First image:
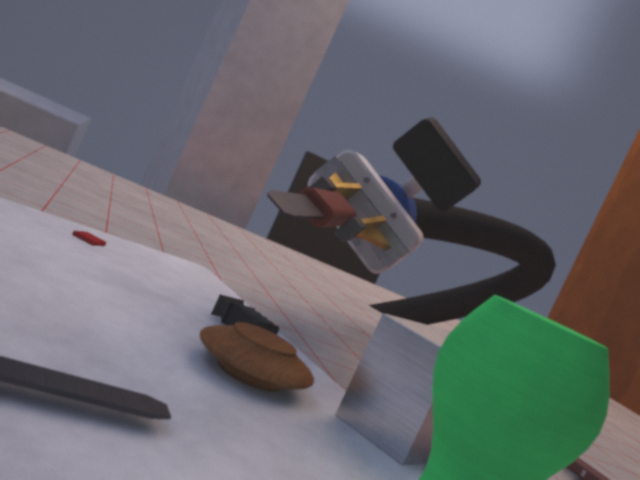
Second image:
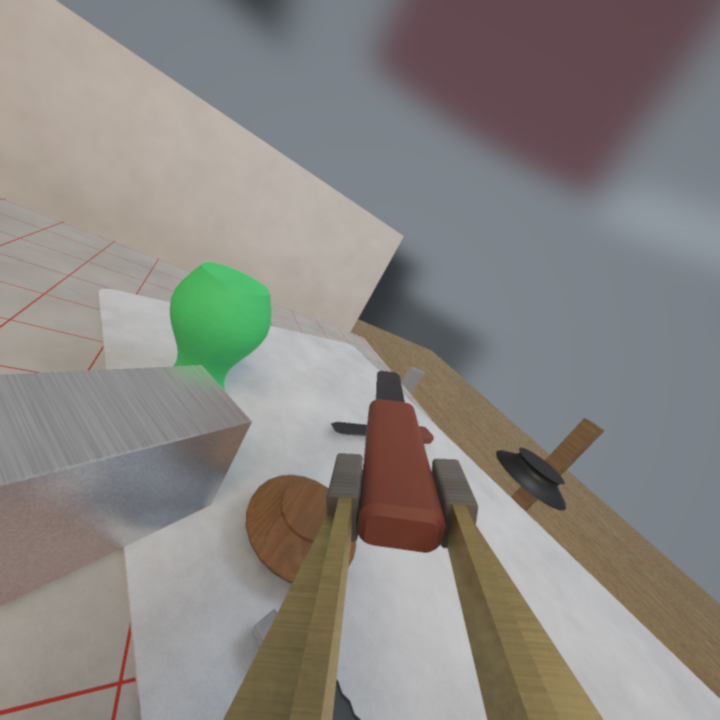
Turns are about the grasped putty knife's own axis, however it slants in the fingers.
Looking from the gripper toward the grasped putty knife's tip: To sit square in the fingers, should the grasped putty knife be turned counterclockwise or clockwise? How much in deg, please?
counterclockwise, 5°
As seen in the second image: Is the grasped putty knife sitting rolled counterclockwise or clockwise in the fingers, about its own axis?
clockwise
